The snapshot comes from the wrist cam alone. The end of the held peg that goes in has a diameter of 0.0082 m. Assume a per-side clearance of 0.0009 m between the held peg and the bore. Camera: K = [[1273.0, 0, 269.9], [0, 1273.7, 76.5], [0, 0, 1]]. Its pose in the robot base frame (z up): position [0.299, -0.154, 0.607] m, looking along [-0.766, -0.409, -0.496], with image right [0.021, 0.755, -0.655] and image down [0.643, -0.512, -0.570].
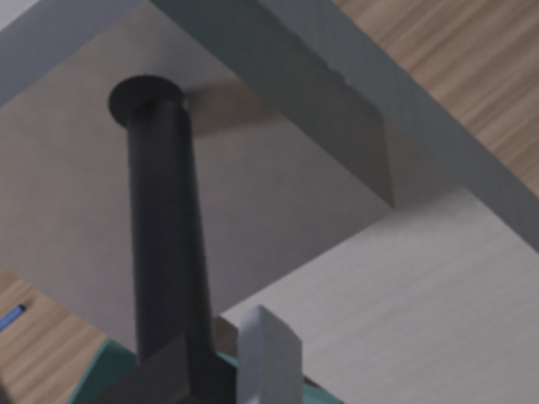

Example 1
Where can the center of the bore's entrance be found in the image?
[147, 105]
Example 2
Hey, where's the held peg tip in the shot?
[158, 125]
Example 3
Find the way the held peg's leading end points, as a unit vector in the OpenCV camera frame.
[-0.12, -0.58, 0.81]
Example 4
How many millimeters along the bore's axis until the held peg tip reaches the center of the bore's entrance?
1 mm
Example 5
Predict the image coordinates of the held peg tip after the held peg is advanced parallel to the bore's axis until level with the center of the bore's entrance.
[159, 122]
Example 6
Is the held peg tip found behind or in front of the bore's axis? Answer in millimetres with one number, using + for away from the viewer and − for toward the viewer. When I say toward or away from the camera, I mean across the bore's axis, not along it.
3
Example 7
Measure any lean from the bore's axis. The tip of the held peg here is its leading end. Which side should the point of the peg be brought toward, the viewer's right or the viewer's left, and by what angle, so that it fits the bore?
The viewer's right, 5.0°
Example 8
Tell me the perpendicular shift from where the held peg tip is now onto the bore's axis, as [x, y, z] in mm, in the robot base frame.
[0.0, 0.9, 3.0]
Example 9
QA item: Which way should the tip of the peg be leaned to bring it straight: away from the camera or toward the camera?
The tip should be leaned 5.2° toward the camera.
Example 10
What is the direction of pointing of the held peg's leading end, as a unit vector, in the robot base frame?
[-0.99, -0.13, 0.00]
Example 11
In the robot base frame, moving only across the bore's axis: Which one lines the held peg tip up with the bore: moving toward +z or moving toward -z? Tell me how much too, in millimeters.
+z, 3 mm
